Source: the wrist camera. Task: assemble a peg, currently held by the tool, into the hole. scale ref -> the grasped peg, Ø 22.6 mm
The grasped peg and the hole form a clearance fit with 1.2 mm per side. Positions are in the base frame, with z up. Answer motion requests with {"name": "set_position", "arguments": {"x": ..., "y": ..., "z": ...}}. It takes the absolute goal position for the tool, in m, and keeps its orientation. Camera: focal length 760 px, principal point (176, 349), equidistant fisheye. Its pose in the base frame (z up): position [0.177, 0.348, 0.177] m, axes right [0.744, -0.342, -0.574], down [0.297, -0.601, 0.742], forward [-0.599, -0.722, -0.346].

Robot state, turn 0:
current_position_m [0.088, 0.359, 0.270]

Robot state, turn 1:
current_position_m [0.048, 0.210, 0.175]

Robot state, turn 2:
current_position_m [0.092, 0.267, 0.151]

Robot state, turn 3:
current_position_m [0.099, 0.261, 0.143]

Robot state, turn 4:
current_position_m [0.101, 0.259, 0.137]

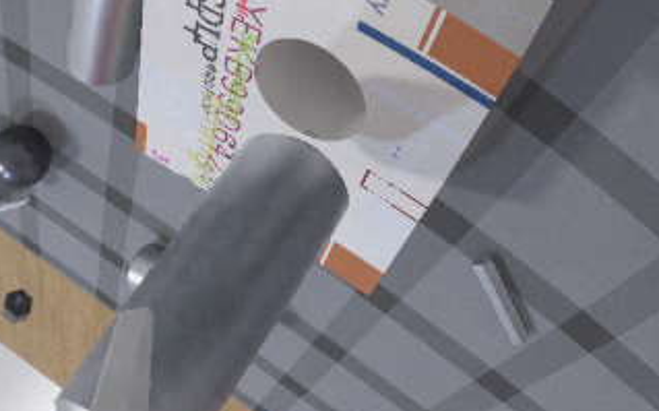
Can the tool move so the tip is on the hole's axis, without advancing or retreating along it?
{"name": "set_position", "arguments": {"x": 0.095, "y": 0.265, "z": 0.137}}
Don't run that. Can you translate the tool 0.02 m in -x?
{"name": "set_position", "arguments": {"x": 0.081, "y": 0.259, "z": 0.137}}
